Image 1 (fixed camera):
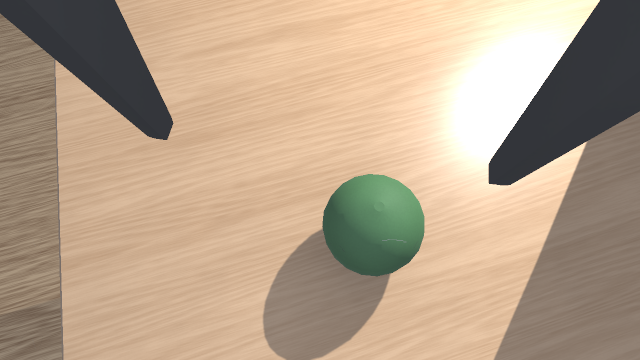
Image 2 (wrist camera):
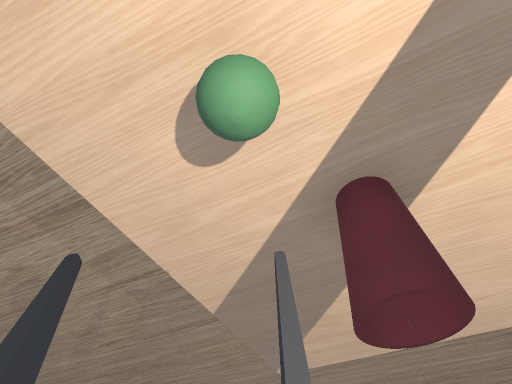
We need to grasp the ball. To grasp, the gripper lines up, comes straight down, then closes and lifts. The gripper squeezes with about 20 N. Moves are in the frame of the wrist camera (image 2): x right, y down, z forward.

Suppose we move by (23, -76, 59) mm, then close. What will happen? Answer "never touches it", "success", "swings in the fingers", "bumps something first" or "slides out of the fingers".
success

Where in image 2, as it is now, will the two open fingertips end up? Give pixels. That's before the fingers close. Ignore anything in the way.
(177, 102) and (309, 101)

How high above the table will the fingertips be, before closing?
30 mm
